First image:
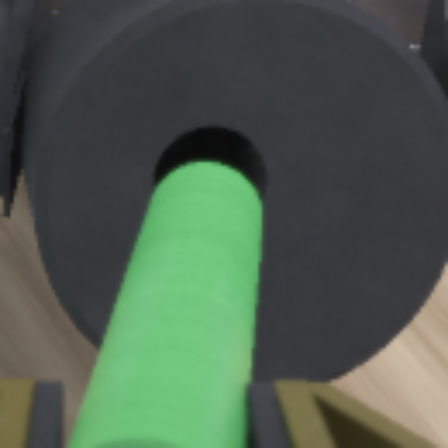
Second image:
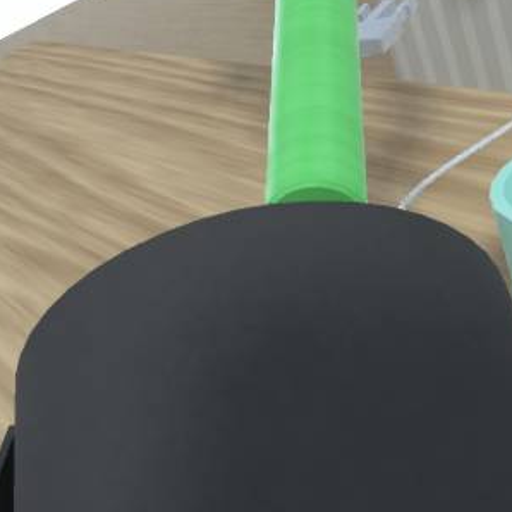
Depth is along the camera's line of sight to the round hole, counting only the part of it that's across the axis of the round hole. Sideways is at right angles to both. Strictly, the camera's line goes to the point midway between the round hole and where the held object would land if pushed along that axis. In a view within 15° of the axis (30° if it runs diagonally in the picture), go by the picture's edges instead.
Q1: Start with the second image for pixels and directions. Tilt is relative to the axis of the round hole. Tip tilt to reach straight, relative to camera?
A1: 3° away from the camera.
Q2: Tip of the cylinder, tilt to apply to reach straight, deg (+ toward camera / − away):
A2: -3°
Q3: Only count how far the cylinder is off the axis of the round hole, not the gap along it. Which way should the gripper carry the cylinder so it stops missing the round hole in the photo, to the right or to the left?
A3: It should carry it to the left.
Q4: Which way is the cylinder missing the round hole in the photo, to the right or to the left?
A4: It's missing it to the right.
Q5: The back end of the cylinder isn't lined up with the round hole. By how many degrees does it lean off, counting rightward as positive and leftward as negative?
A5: +12°
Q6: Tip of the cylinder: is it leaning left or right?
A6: Left.
